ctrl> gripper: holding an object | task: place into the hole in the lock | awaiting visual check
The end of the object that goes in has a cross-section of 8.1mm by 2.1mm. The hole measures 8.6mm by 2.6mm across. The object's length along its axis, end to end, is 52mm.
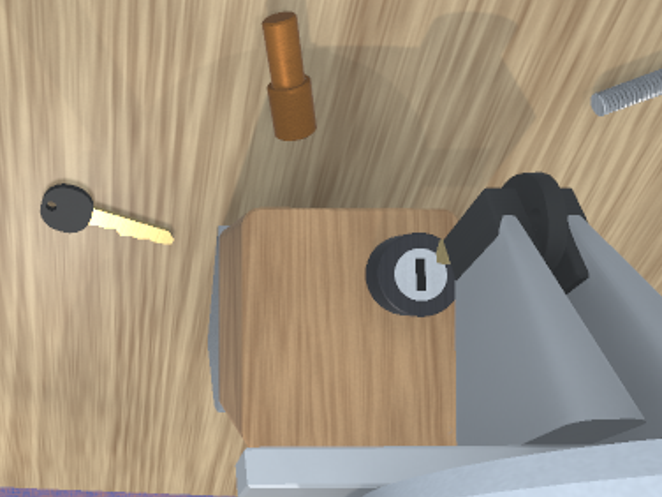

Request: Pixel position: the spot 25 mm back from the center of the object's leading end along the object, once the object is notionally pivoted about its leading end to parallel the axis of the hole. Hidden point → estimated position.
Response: (497, 252)
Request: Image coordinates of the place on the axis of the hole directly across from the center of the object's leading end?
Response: (432, 274)
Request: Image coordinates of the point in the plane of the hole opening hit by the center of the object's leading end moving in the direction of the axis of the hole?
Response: (429, 259)
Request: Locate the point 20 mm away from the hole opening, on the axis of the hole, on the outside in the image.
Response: (459, 272)
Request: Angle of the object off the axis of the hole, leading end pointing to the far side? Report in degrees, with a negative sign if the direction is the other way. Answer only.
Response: 5
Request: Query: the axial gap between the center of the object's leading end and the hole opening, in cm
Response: 0.63
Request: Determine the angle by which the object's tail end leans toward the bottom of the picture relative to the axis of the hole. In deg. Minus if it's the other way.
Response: -6
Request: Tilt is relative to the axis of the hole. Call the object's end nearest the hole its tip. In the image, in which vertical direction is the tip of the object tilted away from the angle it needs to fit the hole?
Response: Down
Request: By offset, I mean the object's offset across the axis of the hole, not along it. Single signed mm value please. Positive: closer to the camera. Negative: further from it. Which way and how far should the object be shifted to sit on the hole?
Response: 2.7
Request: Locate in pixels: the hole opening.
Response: (420, 274)
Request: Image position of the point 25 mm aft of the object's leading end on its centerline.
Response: (485, 240)
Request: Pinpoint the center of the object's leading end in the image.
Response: (440, 258)
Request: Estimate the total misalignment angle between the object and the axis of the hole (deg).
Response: 8
